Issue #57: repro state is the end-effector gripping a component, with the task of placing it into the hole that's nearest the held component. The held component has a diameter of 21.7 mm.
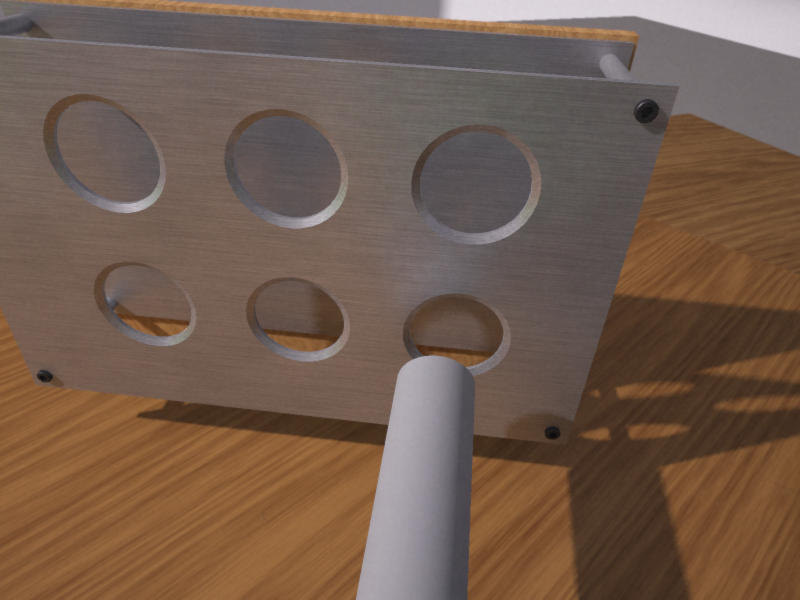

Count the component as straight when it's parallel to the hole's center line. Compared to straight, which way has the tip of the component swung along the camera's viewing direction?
Toward the camera
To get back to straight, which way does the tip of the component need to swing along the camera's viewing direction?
Away from the camera
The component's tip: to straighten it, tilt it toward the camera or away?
Away, by 2.4°.
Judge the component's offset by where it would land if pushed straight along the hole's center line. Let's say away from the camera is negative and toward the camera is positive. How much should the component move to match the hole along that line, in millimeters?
+5 mm
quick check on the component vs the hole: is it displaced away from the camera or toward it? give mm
away from the camera, 5 mm
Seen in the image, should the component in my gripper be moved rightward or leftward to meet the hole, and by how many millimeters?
Rightward, 5 mm
